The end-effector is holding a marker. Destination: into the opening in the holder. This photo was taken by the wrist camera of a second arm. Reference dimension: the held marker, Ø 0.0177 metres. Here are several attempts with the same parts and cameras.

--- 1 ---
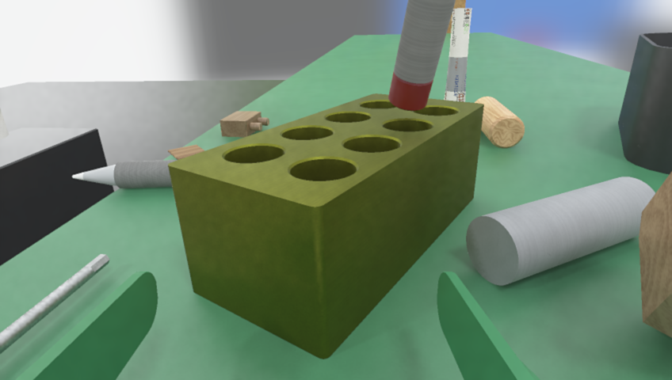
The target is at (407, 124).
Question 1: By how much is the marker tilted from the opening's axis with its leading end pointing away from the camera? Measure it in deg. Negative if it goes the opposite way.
+17.4
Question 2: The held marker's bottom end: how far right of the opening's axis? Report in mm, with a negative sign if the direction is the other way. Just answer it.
-0.7
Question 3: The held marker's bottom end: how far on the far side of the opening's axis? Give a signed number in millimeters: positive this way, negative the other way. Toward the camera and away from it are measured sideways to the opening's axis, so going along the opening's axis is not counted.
+2.9
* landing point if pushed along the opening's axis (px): (406, 122)
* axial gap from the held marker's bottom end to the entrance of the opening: 9.8 mm

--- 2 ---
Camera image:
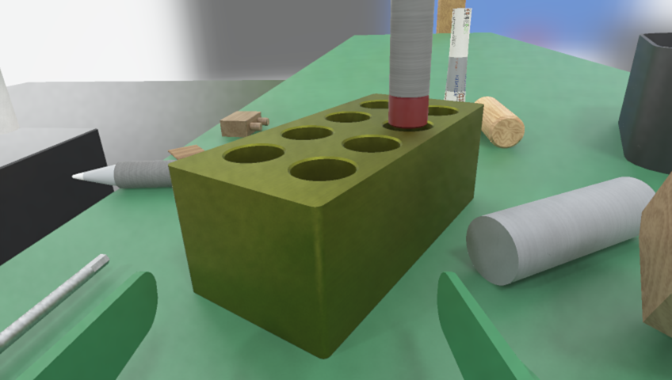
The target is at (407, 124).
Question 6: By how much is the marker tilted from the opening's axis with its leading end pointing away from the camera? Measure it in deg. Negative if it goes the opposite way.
0.0
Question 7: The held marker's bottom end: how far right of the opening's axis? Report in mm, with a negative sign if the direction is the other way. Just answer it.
0.0
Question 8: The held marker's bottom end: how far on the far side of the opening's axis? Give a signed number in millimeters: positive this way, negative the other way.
0.0
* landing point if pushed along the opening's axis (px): (407, 124)
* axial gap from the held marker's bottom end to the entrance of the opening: 0.2 mm

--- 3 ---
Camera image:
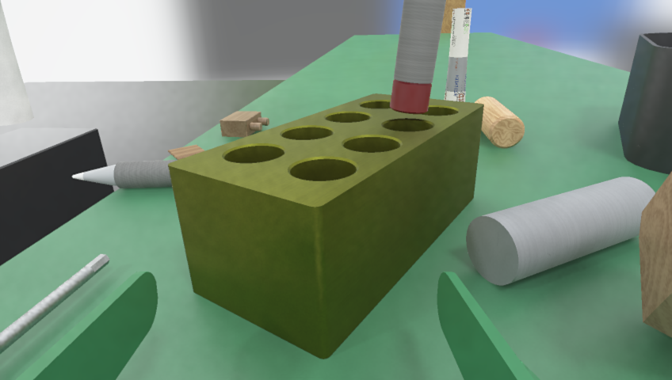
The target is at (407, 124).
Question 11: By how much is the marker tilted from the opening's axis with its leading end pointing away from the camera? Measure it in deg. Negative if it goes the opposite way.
-1.6
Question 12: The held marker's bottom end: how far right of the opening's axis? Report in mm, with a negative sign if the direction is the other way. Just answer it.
+0.1
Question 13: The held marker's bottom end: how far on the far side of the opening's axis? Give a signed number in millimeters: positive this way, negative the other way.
+7.8
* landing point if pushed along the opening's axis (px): (407, 120)
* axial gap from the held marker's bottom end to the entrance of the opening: 4.8 mm

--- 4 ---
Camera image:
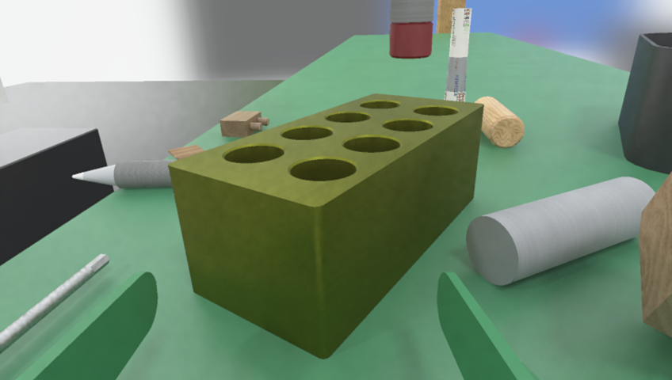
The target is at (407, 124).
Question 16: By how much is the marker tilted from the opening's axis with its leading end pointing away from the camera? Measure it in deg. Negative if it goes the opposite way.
+0.3
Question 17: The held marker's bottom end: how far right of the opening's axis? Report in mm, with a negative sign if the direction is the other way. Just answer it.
-0.1
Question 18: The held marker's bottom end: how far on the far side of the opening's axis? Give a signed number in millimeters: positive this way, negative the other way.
-1.9
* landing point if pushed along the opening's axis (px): (407, 125)
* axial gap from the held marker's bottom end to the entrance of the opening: 30.0 mm

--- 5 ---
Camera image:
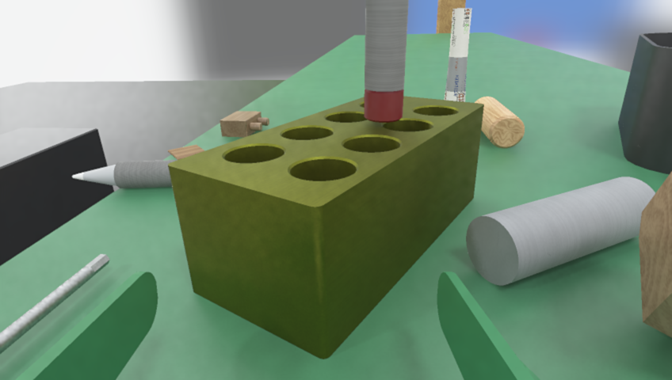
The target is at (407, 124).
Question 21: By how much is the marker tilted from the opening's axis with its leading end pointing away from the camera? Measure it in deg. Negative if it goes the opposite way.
+0.5
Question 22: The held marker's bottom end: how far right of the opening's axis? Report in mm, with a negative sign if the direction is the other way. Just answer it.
-11.2
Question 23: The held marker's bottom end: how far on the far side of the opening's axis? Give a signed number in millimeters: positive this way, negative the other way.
+1.3
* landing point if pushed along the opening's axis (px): (383, 123)
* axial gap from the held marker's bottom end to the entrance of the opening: 2.6 mm

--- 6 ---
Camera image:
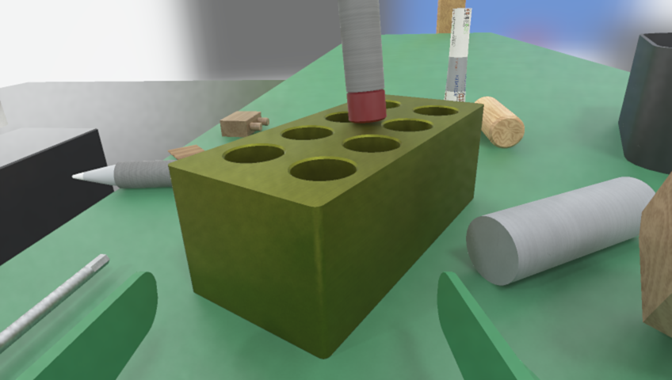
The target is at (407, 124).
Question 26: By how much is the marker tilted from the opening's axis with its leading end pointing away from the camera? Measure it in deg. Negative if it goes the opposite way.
-6.0
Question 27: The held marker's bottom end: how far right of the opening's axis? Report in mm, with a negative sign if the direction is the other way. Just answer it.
-18.3
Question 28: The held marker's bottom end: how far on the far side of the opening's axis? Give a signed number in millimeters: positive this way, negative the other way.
+3.0
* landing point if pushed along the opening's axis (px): (367, 122)
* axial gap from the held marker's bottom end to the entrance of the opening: 1.2 mm

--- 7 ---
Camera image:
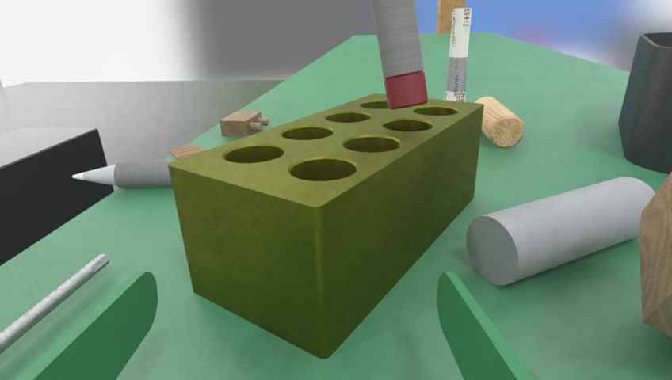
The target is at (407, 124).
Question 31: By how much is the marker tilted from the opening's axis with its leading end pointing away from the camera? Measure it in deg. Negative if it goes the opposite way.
-9.6
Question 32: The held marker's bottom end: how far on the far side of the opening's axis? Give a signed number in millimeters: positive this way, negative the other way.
-3.2
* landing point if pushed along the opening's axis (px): (407, 126)
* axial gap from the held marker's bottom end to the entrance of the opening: 9.0 mm

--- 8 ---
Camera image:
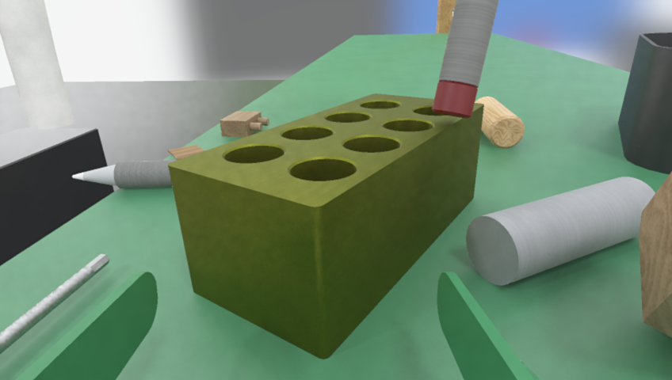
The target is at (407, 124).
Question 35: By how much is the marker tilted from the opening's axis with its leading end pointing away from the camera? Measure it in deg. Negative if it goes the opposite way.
-15.9
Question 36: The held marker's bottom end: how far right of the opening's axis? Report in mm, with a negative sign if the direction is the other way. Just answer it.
+19.0
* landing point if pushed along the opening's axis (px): (450, 123)
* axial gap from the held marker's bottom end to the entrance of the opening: 3.9 mm
